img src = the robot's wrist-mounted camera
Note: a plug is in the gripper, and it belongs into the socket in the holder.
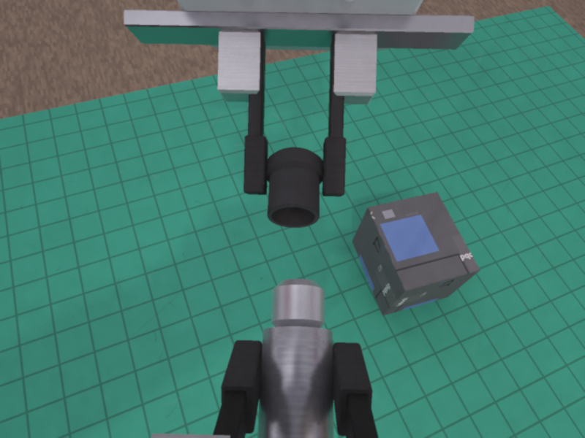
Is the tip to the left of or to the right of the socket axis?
right
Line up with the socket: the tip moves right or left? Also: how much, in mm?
left, 2 mm
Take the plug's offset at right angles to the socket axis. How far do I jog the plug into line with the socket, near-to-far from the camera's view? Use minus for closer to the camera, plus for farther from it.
+15 mm
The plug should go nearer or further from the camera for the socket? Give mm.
Further, 15 mm.
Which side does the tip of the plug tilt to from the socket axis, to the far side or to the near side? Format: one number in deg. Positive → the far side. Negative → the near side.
-2.8
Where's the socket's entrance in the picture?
(293, 217)
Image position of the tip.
(298, 283)
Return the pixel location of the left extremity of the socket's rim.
(271, 216)
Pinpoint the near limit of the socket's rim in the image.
(293, 207)
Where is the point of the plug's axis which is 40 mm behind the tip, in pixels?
(295, 433)
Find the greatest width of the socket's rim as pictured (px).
43 px
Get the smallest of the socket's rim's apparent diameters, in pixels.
19 px
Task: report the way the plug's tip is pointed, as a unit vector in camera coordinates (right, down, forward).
[0.02, -0.92, 0.38]
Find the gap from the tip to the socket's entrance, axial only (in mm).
29 mm
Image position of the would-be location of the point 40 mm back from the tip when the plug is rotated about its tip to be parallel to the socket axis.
(294, 434)
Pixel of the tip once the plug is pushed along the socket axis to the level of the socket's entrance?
(300, 197)
